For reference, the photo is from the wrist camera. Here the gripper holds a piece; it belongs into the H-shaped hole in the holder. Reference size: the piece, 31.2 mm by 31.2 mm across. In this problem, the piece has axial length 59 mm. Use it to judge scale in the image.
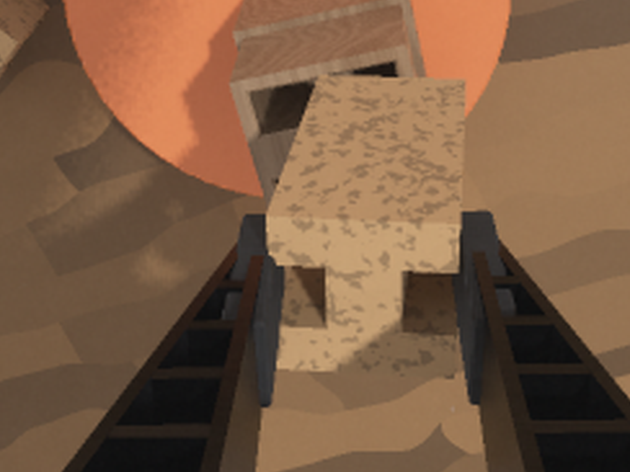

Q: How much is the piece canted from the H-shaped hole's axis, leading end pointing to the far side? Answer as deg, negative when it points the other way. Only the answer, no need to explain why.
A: -1
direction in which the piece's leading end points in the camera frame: [0.12, -0.49, 0.87]
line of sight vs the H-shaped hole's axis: 25°
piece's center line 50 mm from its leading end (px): (369, 269)
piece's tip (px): (392, 143)
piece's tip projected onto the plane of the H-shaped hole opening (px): (391, 137)
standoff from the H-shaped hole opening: 3.1 mm

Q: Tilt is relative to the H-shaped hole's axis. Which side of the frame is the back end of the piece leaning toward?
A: Left

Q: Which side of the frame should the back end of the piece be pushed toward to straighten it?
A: Right
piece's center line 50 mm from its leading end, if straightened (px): (400, 264)

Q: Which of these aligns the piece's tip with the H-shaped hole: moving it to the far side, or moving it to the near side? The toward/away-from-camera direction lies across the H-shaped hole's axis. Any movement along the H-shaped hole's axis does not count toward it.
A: far side

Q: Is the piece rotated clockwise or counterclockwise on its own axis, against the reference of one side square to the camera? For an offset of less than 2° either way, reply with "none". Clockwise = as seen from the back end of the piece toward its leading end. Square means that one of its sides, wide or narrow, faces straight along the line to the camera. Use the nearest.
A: counterclockwise

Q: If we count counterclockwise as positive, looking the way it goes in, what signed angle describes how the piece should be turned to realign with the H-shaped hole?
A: 12°

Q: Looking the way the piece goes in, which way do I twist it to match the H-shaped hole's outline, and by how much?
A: Counterclockwise, 12°
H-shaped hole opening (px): (337, 144)
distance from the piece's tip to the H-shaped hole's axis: 12.1 mm
